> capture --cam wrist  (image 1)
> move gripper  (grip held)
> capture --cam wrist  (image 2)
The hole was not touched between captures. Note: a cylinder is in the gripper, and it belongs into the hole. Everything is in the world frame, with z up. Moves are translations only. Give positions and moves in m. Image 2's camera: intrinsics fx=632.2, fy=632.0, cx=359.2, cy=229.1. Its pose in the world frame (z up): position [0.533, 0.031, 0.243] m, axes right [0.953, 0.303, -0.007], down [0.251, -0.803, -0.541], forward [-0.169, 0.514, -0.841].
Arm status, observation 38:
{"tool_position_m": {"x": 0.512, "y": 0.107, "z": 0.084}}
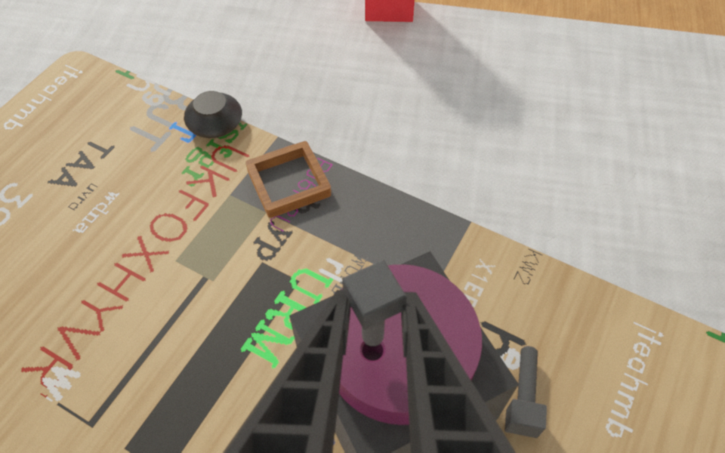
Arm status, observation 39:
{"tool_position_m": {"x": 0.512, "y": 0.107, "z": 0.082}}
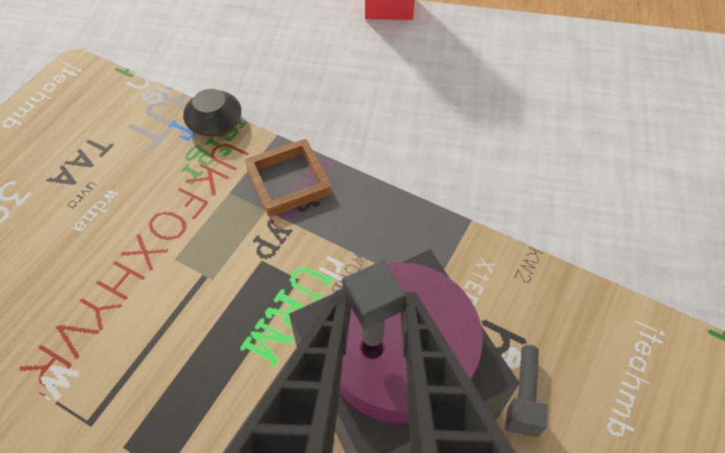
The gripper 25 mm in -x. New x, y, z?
{"x": 0.487, "y": 0.107, "z": 0.082}

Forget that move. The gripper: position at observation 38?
{"x": 0.512, "y": 0.107, "z": 0.084}
